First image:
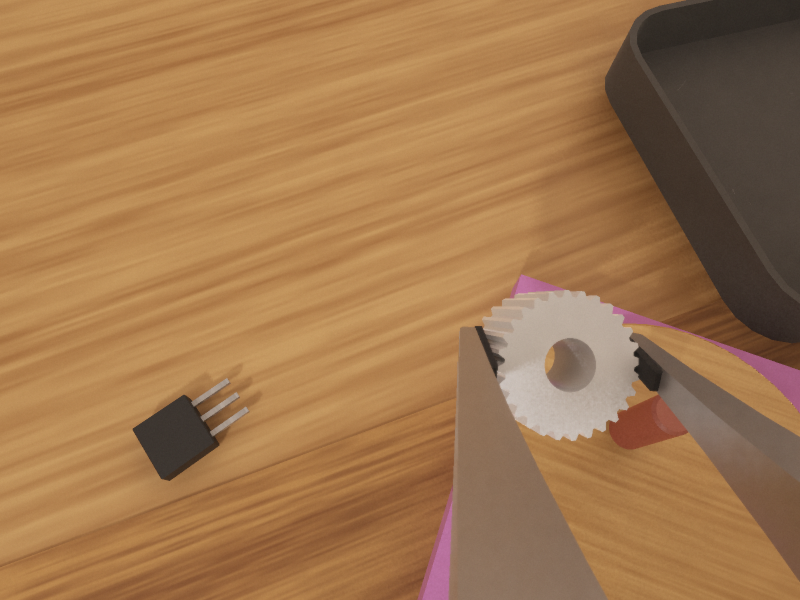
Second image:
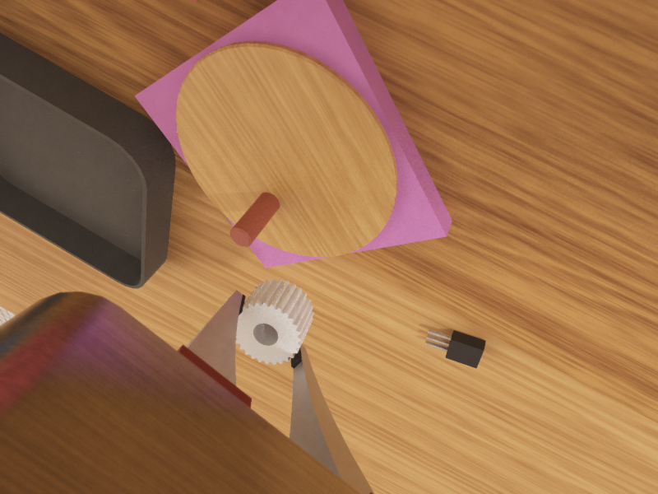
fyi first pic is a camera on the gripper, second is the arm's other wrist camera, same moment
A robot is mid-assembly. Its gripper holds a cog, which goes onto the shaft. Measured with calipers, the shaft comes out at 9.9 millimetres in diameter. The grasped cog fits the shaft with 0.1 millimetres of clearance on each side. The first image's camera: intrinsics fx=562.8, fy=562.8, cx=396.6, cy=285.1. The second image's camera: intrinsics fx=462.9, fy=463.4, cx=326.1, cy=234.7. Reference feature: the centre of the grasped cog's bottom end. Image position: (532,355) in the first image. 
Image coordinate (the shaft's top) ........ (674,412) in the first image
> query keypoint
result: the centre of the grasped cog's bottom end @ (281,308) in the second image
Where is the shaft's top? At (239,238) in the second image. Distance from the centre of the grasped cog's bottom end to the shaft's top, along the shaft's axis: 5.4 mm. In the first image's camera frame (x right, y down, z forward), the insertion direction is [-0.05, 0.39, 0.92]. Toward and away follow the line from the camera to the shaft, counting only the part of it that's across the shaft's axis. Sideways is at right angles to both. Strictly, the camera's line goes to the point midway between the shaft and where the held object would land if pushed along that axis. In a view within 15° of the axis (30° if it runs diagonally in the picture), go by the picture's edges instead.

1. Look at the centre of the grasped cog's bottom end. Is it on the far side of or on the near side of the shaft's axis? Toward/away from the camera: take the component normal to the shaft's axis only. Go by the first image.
Near side
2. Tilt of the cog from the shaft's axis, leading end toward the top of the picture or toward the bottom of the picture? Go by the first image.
Up
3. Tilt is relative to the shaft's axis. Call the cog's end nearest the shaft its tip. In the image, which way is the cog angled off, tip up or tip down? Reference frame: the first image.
Tip up
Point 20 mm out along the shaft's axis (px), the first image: (727,393)
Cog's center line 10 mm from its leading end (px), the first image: (550,360)
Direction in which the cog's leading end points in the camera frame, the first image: [-0.13, 0.03, 0.99]
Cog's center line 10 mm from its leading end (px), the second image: (273,321)
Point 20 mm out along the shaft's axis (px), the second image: (211,273)
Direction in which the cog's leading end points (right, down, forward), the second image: [0.23, -0.38, 0.90]
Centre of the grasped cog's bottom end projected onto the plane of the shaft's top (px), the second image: (287,299)
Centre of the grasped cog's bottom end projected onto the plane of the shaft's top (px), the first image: (526,362)
